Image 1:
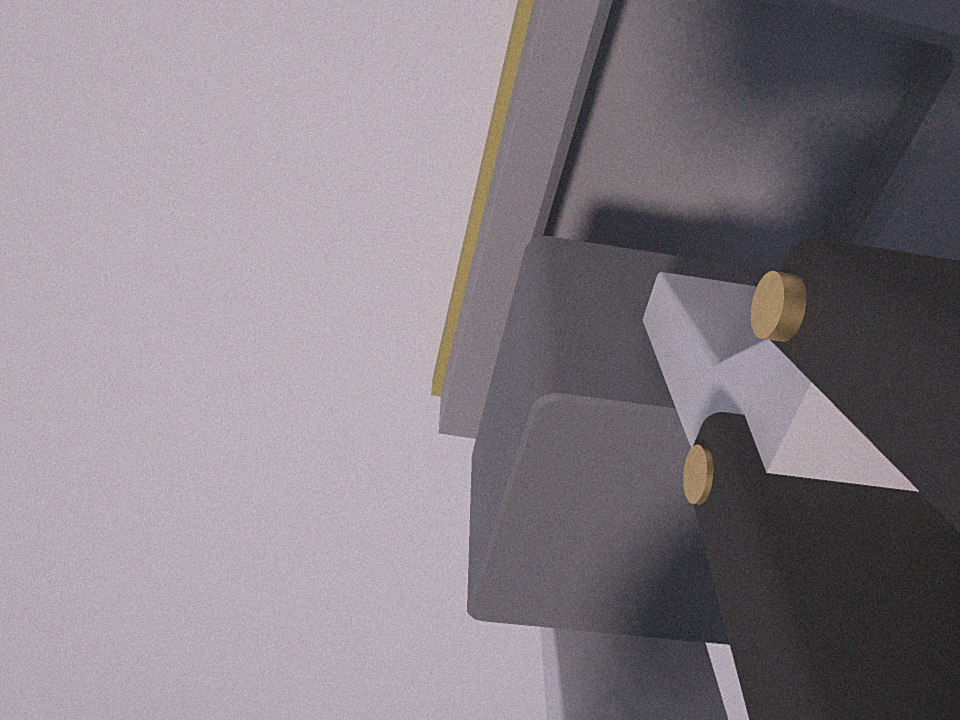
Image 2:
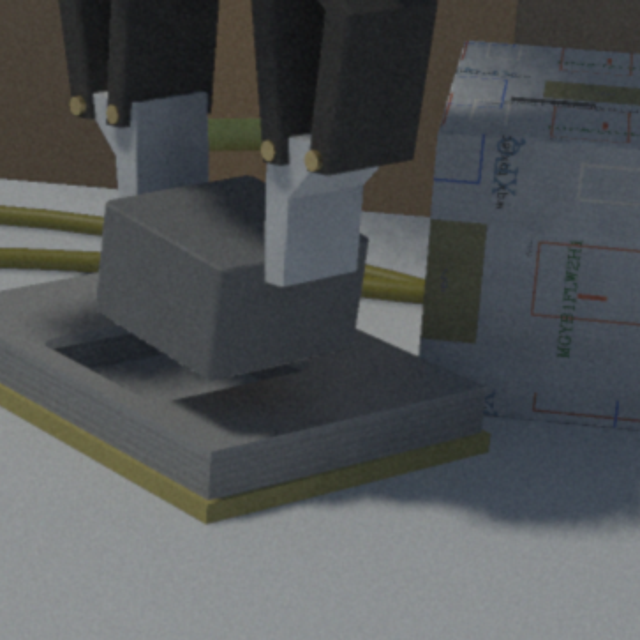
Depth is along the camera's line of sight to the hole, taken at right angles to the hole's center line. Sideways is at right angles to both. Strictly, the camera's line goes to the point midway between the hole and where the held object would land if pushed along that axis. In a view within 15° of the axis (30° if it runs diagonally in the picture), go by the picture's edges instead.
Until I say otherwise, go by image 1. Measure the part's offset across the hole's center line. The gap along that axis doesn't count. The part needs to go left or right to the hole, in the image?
Right
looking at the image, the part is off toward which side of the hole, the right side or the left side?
the left side
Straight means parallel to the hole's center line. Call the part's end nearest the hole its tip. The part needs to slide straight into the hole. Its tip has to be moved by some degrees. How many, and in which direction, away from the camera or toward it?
5 degrees, away from the camera.
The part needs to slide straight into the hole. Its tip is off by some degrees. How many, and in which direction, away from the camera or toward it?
5 degrees, toward the camera.
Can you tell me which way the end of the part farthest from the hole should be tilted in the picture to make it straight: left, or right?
Right
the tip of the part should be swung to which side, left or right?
left
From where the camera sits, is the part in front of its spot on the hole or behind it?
behind
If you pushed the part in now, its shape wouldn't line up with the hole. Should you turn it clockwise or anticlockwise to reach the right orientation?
Turn it clockwise.
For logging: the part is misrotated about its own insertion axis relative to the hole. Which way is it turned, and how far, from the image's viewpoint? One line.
counterclockwise 2 degrees
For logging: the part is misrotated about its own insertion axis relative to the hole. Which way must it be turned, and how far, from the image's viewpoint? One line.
clockwise 2 degrees
